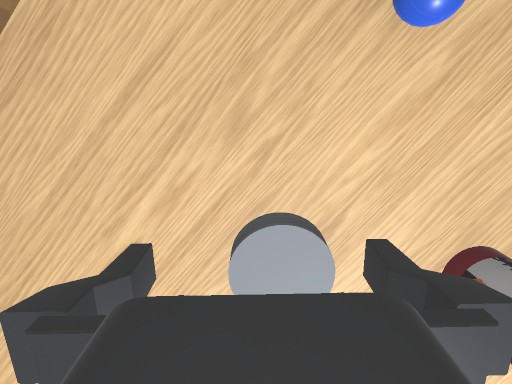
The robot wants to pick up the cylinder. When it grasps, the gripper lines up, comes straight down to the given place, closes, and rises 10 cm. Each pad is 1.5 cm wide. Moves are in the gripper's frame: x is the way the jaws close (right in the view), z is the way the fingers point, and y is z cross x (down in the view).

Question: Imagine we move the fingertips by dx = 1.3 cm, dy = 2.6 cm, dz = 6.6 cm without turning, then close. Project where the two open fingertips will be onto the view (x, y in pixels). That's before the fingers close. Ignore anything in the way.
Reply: [215, 246] and [346, 243]

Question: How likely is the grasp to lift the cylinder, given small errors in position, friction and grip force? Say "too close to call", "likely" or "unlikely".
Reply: likely
